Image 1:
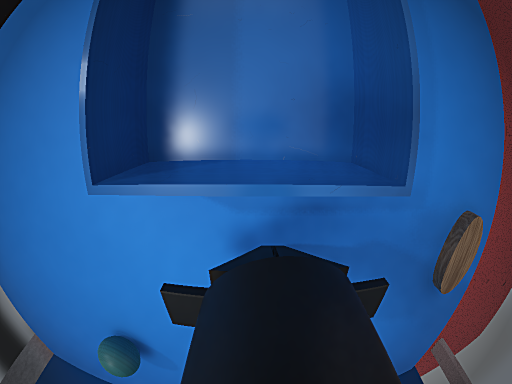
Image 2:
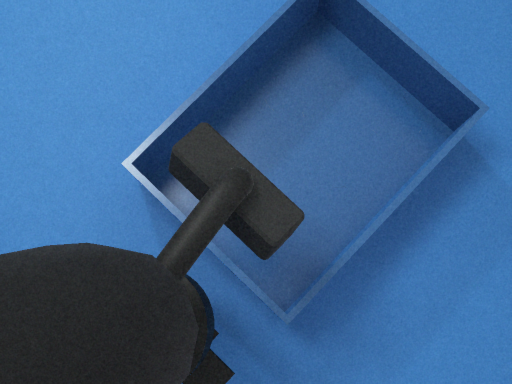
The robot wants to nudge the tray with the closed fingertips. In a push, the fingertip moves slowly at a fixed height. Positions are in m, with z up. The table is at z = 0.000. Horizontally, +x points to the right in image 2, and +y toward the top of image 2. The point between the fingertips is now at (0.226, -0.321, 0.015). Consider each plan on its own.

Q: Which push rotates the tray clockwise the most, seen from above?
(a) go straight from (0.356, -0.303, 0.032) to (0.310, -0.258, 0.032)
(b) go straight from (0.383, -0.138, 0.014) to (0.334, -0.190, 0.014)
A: (a)
